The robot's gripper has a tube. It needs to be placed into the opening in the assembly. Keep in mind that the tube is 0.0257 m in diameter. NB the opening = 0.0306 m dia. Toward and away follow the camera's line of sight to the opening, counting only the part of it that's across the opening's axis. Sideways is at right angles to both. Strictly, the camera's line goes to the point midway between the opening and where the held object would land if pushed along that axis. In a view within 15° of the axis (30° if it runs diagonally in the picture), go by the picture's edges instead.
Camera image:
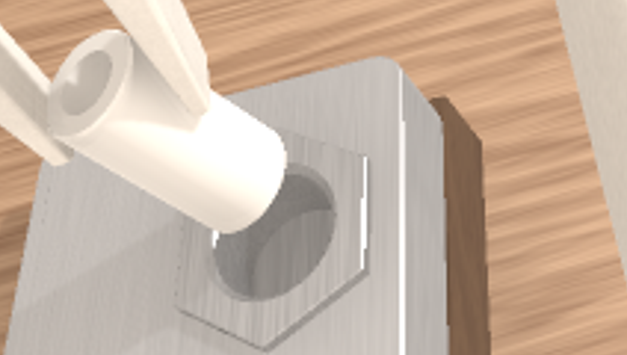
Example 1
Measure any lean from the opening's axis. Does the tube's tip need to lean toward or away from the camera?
It needs to lean away from the camera.
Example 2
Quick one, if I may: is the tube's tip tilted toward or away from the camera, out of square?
Toward
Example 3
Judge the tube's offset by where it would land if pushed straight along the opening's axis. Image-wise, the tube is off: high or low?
High
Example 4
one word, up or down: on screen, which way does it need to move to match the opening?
down
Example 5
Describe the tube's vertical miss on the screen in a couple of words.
Too far up
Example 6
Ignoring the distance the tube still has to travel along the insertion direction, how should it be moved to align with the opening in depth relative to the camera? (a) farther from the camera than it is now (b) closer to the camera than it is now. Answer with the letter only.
b
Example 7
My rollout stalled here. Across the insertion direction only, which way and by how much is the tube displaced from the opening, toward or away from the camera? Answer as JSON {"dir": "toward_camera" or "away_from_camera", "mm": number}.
{"dir": "away_from_camera", "mm": 6.5}
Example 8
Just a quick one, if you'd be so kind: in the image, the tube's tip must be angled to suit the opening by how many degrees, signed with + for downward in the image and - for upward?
+10°
